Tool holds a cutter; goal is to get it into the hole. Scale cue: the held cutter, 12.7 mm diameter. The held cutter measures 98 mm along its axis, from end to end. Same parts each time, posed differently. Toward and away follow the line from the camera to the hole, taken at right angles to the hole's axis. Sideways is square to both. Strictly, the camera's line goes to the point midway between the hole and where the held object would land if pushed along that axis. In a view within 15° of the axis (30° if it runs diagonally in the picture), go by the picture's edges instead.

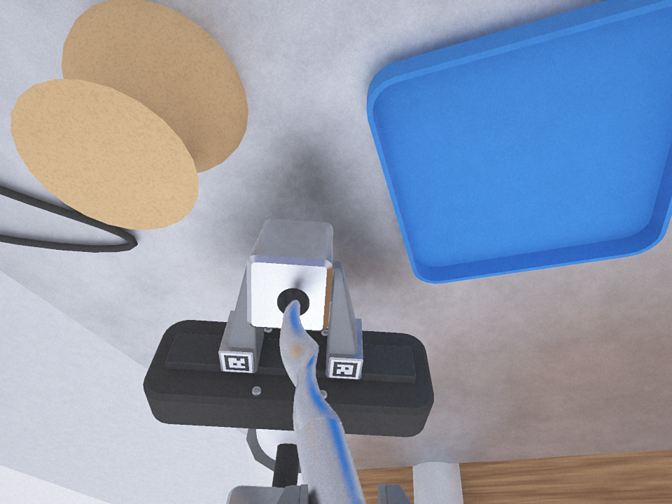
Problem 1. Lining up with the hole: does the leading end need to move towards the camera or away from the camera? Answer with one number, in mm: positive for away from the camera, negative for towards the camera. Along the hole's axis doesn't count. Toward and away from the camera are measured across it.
0
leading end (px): (291, 313)
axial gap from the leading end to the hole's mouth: 8 mm

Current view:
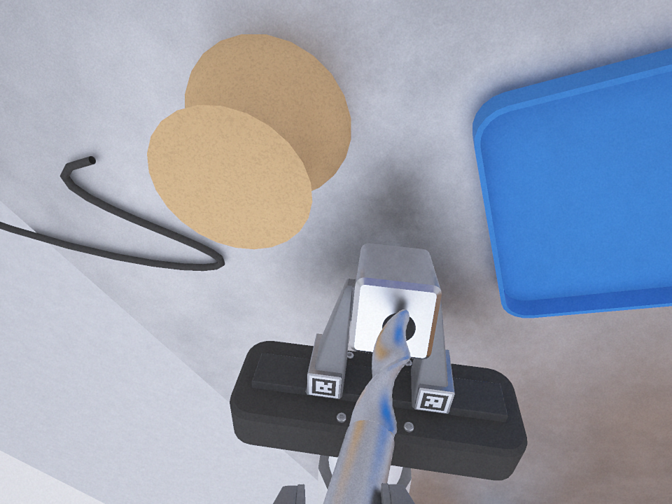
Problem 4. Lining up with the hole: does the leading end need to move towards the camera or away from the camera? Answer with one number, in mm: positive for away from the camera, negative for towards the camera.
4
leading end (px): (399, 322)
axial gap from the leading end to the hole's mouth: 4 mm

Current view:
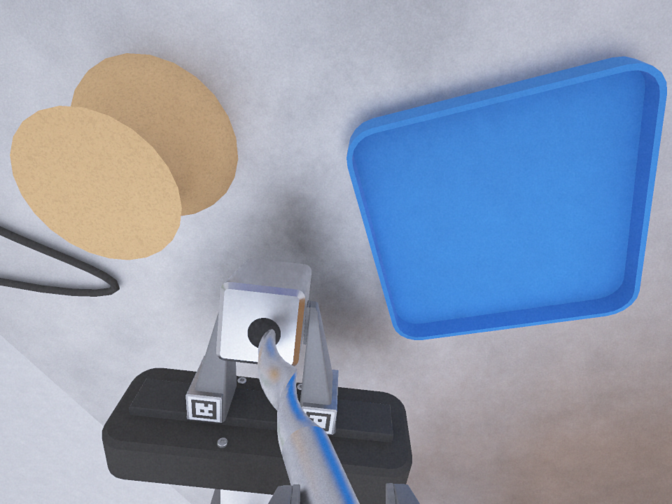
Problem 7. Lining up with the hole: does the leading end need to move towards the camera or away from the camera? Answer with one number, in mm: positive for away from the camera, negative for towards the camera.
-2
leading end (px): (266, 344)
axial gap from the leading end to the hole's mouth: 4 mm
